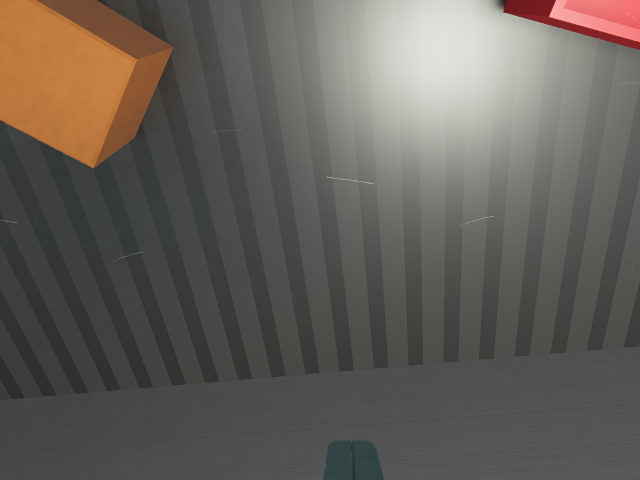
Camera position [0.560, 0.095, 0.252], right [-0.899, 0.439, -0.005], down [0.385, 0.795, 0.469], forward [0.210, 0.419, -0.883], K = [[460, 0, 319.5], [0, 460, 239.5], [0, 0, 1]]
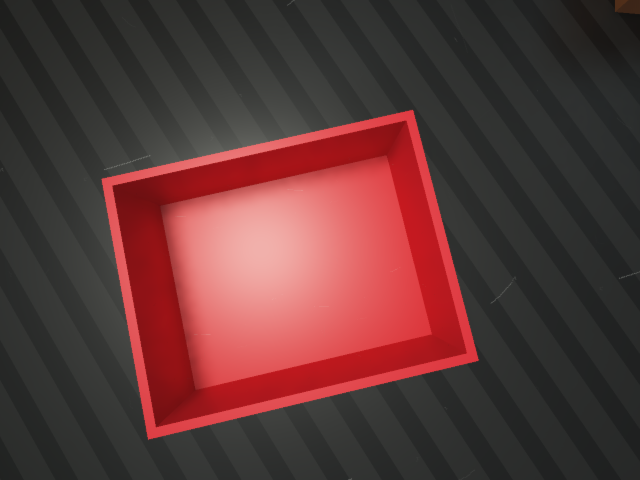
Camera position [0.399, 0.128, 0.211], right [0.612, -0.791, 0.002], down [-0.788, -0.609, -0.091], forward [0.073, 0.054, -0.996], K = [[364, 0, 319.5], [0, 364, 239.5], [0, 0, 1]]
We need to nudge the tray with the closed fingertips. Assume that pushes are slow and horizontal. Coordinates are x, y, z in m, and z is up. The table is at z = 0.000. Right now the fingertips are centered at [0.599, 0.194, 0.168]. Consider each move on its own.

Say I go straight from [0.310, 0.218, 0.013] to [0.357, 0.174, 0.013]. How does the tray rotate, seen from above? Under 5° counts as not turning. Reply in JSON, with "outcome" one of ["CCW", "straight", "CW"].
{"outcome": "straight"}

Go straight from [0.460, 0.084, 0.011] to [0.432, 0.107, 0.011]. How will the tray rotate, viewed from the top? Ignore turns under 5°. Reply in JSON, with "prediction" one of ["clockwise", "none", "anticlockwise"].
{"prediction": "none"}

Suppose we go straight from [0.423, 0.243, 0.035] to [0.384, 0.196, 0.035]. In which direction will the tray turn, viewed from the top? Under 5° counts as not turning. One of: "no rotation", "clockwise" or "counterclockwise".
counterclockwise

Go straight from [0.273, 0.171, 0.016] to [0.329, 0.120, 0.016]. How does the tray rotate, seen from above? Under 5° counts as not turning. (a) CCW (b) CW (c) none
a

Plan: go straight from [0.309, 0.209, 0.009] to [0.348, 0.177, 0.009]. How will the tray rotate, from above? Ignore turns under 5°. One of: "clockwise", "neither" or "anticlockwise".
neither

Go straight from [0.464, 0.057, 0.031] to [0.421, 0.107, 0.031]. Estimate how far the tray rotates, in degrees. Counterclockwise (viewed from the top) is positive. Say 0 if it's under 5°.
0
